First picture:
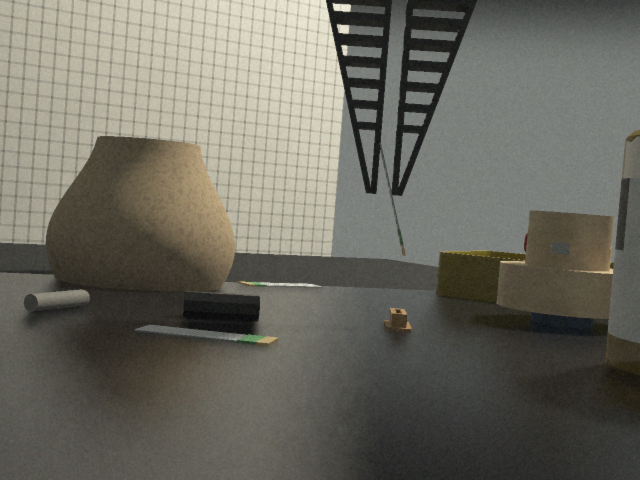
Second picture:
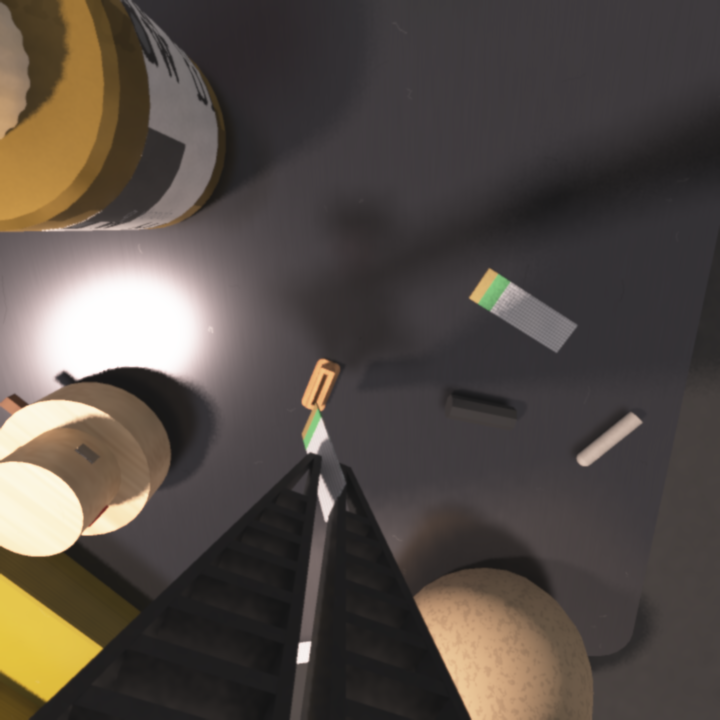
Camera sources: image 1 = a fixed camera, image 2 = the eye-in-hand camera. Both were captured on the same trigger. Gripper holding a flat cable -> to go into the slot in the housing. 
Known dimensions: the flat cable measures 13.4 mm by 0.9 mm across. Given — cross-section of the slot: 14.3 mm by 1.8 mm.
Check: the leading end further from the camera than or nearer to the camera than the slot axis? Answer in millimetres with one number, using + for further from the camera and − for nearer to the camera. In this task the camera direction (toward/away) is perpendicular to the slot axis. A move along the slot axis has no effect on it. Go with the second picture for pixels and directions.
3

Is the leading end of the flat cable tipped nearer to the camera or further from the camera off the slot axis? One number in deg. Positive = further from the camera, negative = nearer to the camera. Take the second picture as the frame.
-3

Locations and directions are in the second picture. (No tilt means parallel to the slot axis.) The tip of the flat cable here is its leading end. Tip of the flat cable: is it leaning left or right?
Left.

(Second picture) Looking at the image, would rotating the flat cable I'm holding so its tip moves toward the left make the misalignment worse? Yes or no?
Yes

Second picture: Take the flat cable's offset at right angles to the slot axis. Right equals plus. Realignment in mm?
1 mm

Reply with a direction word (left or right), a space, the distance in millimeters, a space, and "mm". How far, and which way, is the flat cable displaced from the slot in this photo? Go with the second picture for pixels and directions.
left 1 mm
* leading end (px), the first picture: (404, 254)
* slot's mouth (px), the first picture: (398, 311)
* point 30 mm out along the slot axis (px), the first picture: (404, 232)
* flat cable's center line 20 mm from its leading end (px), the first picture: (393, 203)
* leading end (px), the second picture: (309, 418)
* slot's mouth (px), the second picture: (319, 390)
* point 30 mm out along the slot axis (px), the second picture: (311, 422)
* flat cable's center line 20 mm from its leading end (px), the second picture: (319, 451)
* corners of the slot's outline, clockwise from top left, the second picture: (323, 373), (328, 375), (315, 406), (311, 404)
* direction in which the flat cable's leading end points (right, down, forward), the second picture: [-0.26, -0.40, 0.88]
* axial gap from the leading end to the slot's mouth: 21 mm
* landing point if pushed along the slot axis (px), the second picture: (315, 396)
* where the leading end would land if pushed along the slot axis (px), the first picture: (399, 310)

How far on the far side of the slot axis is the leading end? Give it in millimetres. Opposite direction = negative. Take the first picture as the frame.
3

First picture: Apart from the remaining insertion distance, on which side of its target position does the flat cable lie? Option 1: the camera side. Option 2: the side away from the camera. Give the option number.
2
